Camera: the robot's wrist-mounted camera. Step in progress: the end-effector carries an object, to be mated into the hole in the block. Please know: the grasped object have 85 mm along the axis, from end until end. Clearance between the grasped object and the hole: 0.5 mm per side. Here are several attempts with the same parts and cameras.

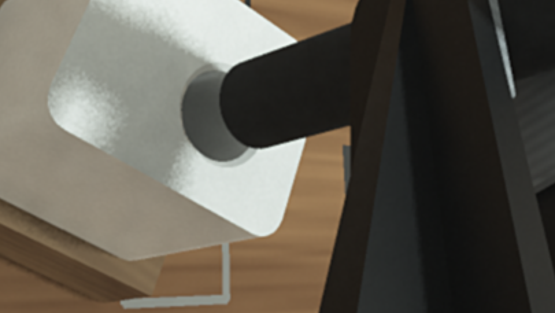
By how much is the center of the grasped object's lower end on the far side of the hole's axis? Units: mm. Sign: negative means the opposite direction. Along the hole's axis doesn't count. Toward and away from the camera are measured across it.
0.0
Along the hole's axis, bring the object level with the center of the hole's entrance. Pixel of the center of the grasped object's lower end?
x=224, y=114
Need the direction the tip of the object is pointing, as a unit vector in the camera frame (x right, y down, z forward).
[-0.72, 0.29, 0.63]
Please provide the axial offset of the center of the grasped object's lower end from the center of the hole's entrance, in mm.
8.9 mm

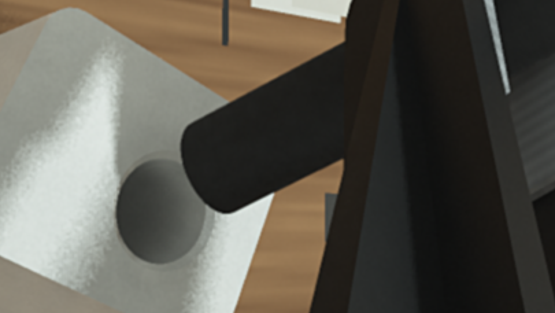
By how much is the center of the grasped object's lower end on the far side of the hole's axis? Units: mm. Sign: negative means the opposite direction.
+3.0
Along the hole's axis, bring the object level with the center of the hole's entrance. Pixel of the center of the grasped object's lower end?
x=178, y=173
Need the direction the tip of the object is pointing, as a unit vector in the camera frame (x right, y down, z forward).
[-0.84, 0.46, 0.30]
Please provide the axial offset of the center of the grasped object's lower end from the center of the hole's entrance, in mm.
9.6 mm

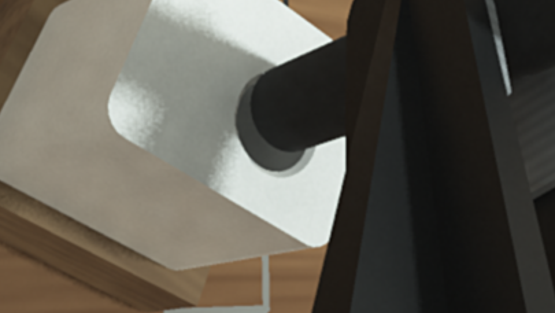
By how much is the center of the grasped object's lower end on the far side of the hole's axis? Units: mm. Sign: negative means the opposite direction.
+1.3
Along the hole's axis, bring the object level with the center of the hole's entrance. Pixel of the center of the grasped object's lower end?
x=280, y=111
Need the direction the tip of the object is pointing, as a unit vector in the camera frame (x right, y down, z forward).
[-0.62, 0.31, 0.72]
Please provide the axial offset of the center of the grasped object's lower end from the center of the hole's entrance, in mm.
2.2 mm

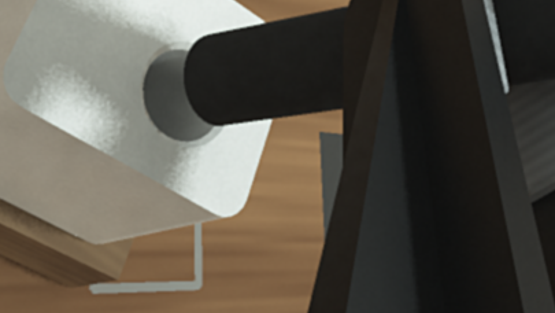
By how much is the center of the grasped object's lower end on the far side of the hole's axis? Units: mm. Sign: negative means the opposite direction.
-2.0
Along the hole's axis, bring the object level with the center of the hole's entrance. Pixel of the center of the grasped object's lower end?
x=176, y=93
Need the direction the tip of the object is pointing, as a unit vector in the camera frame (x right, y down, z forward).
[-0.83, 0.19, 0.52]
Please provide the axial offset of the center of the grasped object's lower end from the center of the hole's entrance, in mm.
11.4 mm

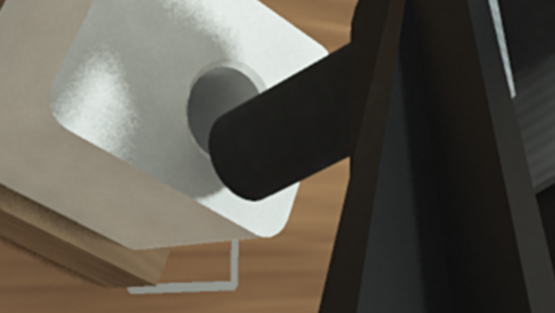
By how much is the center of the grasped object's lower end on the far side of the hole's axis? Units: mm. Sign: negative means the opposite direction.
-5.0
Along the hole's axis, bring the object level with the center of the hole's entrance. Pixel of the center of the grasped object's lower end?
x=214, y=161
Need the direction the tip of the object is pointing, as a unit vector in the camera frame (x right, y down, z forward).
[-0.75, 0.45, 0.48]
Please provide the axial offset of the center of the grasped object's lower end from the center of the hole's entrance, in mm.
8.3 mm

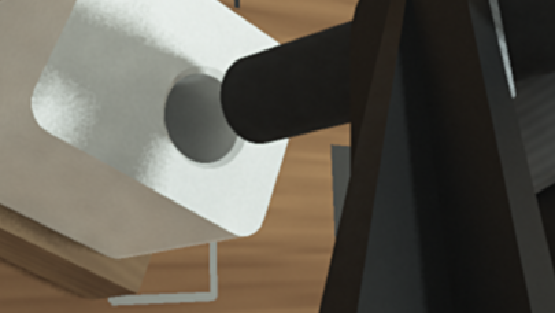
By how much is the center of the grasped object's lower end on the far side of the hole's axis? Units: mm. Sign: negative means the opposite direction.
+0.3
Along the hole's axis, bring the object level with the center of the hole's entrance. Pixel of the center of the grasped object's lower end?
x=207, y=114
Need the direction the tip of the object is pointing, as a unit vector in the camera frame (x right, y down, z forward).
[-0.72, 0.27, 0.64]
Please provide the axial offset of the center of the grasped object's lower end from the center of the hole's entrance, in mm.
14.0 mm

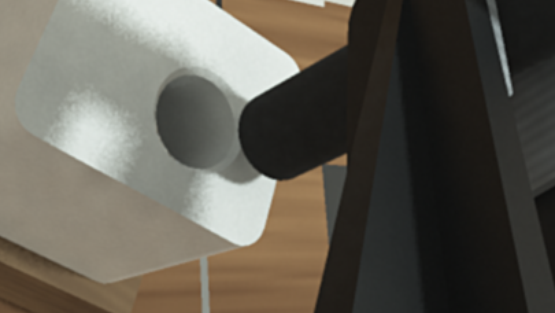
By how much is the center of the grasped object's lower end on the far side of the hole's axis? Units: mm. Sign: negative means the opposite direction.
+8.1
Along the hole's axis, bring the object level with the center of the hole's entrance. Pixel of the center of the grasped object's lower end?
x=249, y=146
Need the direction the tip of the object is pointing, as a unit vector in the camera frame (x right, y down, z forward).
[-0.66, 0.41, 0.64]
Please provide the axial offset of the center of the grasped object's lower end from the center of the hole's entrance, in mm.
7.1 mm

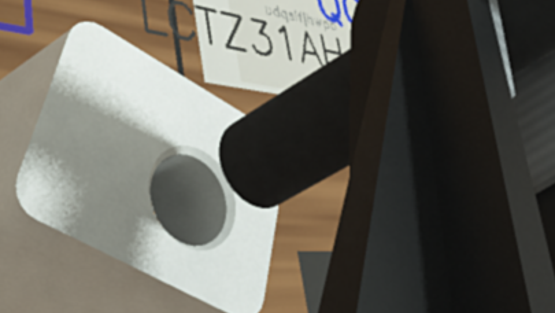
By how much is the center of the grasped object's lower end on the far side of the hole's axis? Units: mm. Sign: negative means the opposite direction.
0.0
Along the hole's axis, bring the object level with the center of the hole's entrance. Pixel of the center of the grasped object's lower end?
x=193, y=196
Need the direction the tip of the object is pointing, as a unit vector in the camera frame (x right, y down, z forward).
[-0.72, 0.48, 0.50]
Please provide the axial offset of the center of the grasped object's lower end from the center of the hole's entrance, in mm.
16.0 mm
